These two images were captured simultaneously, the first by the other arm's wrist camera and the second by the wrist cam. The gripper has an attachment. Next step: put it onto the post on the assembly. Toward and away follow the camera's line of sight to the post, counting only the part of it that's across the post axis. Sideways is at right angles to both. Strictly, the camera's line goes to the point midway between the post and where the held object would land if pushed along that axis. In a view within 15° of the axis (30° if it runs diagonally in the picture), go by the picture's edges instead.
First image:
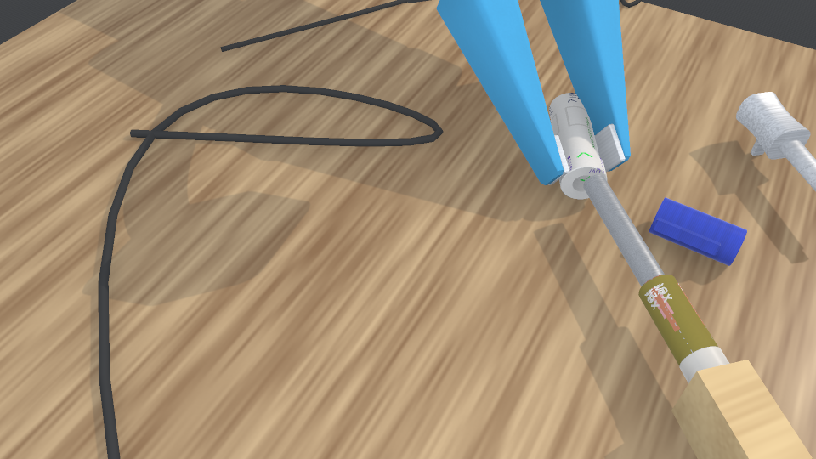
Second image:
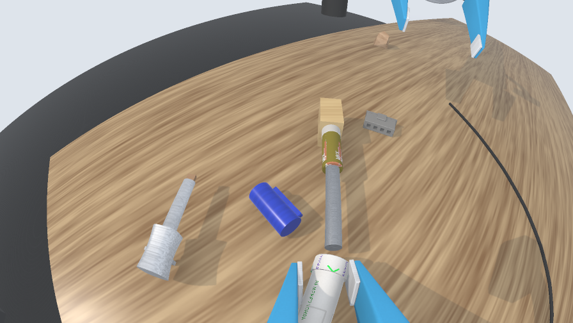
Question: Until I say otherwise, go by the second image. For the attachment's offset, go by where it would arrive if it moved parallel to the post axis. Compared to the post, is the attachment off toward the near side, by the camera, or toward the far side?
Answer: Toward the far side, 5 mm.

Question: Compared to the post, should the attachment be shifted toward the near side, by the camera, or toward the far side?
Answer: Toward the near side, 5 mm.
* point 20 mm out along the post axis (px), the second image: (332, 287)
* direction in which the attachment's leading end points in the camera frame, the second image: [0.35, -0.69, 0.63]
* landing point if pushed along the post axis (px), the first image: (589, 193)
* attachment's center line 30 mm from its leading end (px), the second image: (313, 318)
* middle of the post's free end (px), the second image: (333, 247)

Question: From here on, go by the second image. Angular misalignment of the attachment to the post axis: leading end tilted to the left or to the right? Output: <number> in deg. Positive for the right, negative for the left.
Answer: 14.8

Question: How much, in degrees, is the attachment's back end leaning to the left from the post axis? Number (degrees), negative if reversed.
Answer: 14.8
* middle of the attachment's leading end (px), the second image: (332, 261)
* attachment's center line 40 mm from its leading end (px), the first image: (570, 118)
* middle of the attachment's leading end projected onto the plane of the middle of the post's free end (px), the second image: (332, 251)

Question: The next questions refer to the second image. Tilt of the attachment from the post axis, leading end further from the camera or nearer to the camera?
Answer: further

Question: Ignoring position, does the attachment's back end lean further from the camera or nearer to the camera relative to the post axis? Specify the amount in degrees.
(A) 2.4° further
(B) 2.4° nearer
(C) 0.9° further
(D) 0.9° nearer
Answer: B
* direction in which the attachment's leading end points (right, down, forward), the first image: [-0.02, 0.74, -0.67]
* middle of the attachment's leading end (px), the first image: (583, 183)
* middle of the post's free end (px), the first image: (594, 182)
